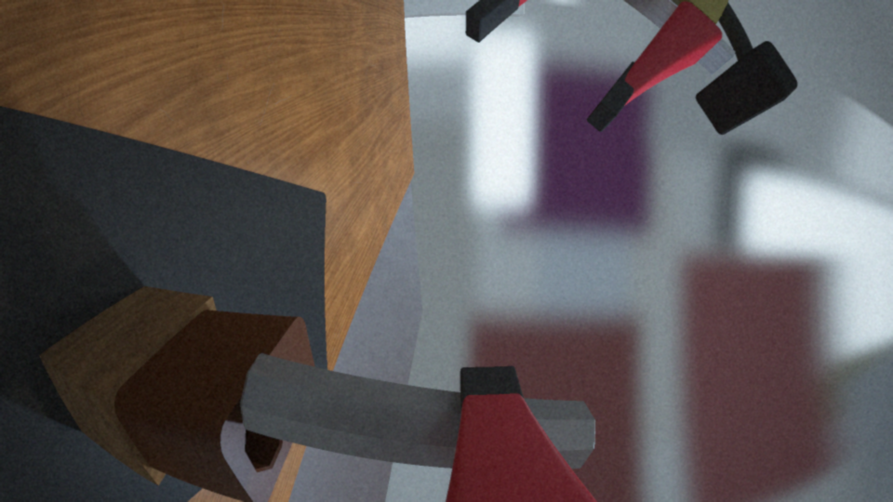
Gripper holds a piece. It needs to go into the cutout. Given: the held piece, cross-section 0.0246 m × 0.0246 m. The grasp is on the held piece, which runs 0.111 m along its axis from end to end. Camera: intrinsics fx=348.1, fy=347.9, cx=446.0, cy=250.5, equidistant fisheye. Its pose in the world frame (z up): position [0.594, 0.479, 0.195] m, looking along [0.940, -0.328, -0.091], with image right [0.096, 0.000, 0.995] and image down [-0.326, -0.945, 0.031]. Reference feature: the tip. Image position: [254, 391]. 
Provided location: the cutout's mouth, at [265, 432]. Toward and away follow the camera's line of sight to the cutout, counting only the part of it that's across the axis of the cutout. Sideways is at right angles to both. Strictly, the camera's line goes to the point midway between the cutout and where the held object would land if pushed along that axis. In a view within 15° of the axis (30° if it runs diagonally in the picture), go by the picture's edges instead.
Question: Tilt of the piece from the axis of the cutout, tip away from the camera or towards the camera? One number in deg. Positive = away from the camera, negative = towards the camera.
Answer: -13
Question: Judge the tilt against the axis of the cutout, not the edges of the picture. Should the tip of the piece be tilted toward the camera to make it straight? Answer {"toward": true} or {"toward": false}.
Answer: {"toward": false}
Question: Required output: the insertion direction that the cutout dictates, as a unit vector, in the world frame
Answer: [-0.10, 0.00, -1.00]
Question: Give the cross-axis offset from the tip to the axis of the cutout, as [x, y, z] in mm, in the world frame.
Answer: [2.2, -23.2, -0.2]
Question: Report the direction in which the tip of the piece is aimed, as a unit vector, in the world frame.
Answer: [-0.16, 0.24, -0.96]
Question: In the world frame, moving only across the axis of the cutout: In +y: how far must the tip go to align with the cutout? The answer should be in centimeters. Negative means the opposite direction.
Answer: -2.32
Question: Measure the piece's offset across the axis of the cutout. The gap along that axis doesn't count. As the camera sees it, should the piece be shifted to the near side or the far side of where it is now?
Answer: the far side
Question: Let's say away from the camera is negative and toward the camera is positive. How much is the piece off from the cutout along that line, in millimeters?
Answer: +18.9 mm
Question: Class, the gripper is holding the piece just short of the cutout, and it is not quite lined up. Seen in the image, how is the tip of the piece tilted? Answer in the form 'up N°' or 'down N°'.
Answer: up 6°
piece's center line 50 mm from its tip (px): [408, 424]
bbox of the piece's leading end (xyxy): [240, 356, 266, 425]
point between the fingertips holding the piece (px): [484, 416]
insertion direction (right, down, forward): [-1.00, 0.00, 0.00]
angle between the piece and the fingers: 94 degrees
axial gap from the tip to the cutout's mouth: 0.46 cm
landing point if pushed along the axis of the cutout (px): [243, 389]
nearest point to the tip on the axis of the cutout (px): [276, 434]
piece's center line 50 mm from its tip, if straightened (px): [409, 406]
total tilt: 14 degrees
